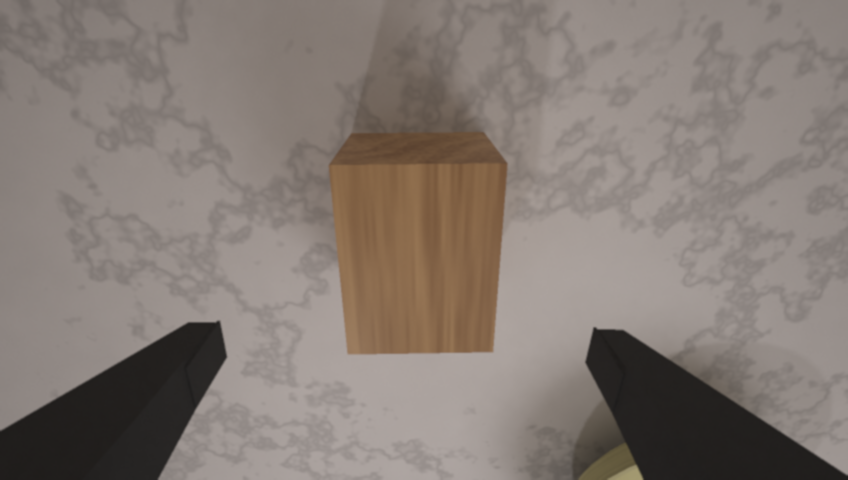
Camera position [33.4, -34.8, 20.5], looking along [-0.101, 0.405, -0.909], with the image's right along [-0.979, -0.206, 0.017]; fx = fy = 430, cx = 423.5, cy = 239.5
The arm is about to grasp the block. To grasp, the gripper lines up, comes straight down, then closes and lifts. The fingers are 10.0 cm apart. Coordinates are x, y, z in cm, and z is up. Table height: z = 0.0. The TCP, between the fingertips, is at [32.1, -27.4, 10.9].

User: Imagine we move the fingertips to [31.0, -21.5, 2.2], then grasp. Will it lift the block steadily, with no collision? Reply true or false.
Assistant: false

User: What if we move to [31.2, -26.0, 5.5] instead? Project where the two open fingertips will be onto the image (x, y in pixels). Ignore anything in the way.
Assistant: [302, 286] and [548, 291]

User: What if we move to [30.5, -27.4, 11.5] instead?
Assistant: [279, 362] and [653, 368]

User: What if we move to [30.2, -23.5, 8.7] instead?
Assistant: [302, 395] and [577, 398]
